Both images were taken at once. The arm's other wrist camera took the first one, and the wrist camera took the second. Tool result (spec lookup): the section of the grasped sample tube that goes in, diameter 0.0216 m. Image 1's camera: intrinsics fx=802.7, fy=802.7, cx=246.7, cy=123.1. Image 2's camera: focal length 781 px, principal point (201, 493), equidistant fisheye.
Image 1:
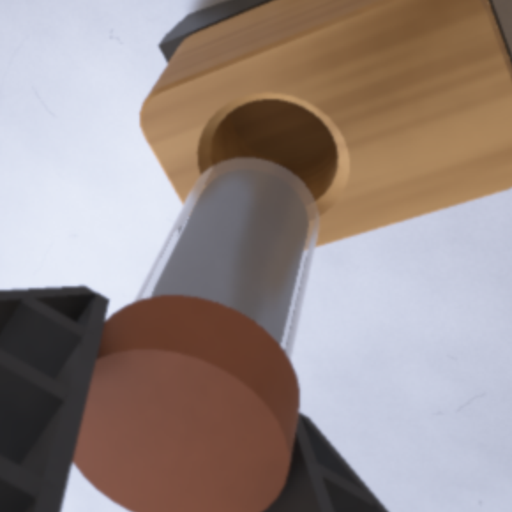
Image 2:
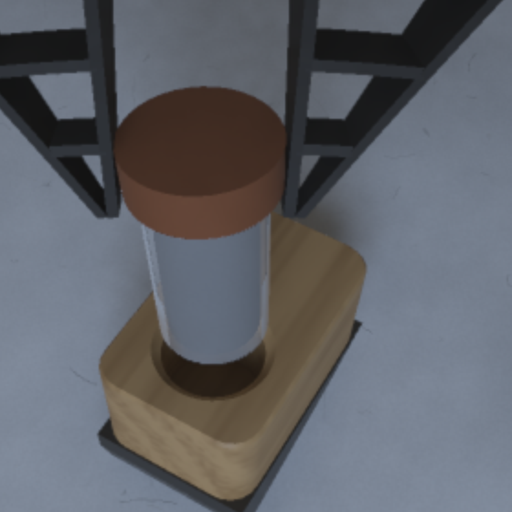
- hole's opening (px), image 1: (272, 162)
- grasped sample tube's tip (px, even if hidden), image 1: (253, 214)
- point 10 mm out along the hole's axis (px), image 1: (264, 192)
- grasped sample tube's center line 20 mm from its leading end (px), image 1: (227, 288)
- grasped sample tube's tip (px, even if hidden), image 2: (214, 321)
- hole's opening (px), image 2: (213, 347)
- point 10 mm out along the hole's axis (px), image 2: (213, 319)
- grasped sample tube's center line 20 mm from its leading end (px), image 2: (209, 256)
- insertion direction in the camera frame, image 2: [0.01, 0.39, 0.92]
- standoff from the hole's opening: 13.1 mm
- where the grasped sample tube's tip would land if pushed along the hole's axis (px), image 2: (214, 357)
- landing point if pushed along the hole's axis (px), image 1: (264, 173)
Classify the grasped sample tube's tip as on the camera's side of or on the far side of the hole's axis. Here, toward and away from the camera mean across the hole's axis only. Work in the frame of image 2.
camera's side
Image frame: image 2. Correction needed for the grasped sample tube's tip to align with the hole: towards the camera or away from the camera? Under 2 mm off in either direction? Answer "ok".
away
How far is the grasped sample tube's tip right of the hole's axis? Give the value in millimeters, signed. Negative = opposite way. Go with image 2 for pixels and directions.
0.2
